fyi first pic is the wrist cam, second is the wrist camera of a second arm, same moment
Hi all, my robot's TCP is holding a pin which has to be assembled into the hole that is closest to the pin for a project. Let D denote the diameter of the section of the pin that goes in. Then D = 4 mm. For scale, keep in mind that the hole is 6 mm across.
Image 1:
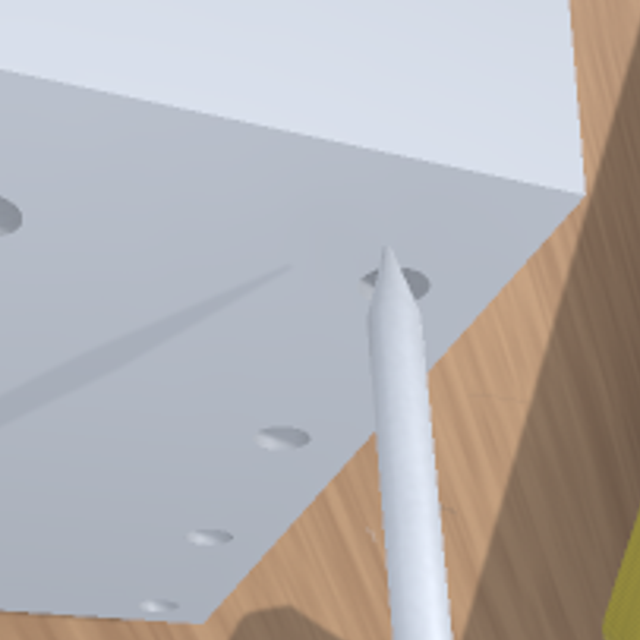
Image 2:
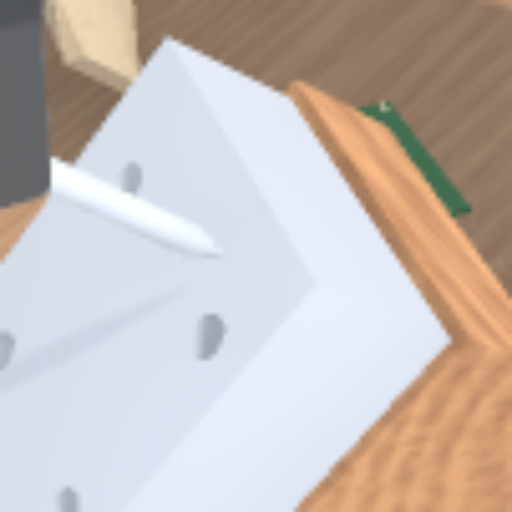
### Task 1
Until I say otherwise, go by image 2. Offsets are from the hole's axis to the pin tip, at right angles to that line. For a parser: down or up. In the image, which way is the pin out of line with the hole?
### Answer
up
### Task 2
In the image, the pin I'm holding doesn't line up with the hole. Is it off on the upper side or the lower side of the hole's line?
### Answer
upper
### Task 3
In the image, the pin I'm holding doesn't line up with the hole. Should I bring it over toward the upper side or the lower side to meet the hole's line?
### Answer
lower
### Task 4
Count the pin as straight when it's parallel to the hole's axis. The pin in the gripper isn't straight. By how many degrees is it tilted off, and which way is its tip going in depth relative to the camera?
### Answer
2.9°, tip away from the camera
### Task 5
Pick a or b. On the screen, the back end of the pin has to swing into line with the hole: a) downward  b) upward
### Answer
a
